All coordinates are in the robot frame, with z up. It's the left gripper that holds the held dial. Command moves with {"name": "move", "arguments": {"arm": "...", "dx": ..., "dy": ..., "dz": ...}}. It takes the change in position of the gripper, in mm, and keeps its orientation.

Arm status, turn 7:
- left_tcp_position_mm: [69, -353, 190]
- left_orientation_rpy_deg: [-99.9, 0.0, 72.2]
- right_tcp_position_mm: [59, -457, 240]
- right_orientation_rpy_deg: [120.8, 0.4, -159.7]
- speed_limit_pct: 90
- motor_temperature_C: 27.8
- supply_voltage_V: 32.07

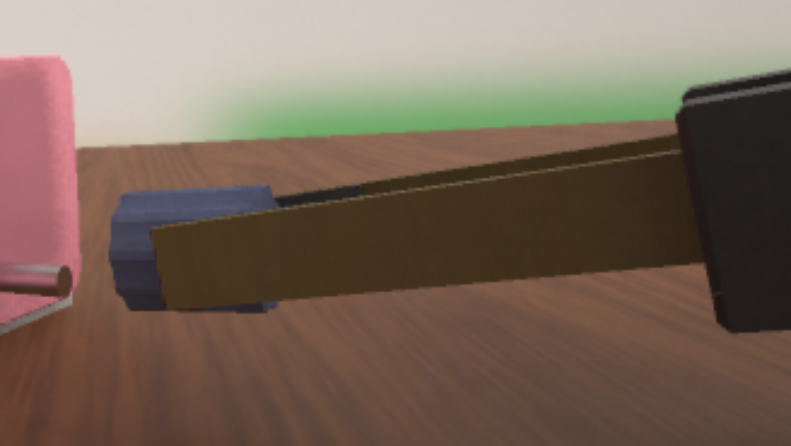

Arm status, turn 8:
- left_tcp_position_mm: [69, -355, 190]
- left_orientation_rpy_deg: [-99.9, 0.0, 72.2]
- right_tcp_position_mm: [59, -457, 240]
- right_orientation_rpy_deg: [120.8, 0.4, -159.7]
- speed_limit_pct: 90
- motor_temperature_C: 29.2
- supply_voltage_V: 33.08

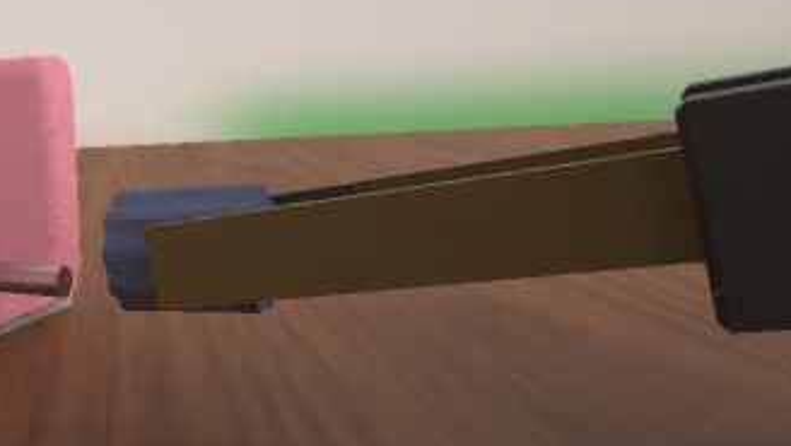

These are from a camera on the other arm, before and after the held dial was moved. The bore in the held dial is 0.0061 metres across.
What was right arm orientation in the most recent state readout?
[120.8, 0.4, -159.7]

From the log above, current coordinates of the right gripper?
[59, -457, 240]

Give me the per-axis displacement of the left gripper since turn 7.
[0, -2, 0]
